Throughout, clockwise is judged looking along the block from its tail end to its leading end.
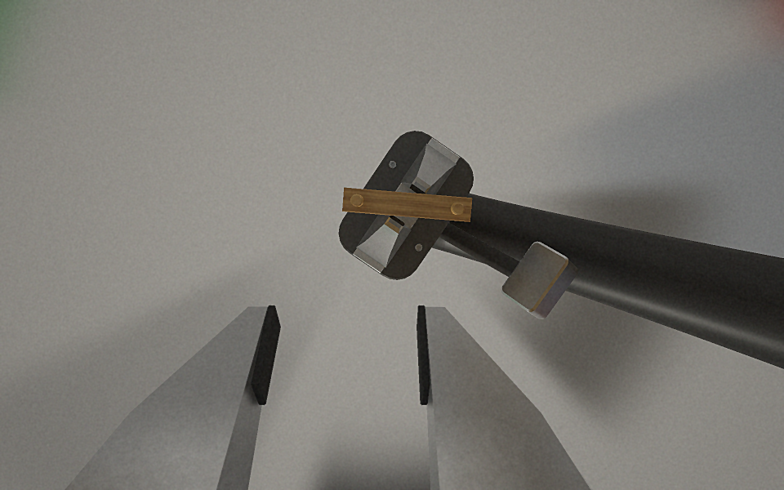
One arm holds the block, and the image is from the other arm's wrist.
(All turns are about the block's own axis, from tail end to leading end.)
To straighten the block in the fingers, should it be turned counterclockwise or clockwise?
counterclockwise
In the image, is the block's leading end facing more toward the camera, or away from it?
toward
